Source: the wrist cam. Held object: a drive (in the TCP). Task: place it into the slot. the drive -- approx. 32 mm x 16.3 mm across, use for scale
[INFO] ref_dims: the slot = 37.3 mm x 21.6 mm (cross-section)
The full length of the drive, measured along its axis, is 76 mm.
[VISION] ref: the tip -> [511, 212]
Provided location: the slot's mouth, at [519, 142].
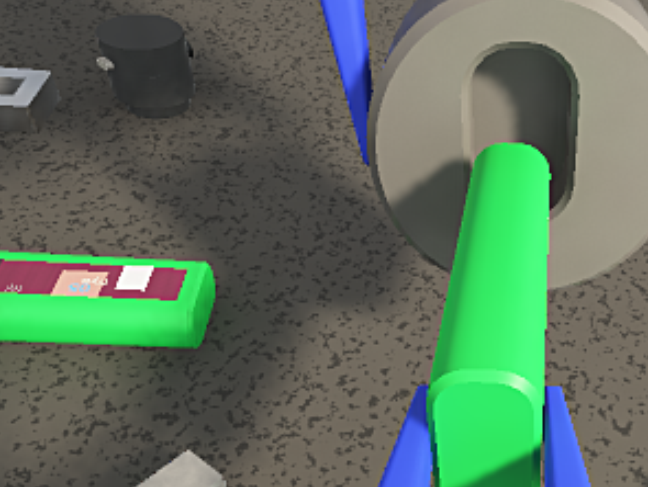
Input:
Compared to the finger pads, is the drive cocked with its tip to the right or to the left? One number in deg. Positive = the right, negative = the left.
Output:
2
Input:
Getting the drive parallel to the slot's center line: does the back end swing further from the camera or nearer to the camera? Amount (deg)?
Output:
0°
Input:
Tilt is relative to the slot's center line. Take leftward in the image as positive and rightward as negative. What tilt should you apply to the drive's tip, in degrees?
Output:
2°
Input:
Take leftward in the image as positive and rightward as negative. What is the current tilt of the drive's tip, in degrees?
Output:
-2°
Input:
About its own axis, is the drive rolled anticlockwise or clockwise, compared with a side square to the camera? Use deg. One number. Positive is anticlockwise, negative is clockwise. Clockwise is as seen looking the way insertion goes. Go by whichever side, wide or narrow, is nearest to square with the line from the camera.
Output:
5
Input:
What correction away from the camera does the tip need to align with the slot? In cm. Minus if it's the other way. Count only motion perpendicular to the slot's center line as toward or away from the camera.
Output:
-1.25
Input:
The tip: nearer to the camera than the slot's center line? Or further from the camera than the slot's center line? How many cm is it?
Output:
Further, 1.25 cm
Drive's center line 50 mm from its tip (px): [496, 350]
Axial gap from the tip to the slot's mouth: 0.77 cm
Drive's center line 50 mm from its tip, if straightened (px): [508, 351]
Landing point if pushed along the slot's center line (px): [511, 196]
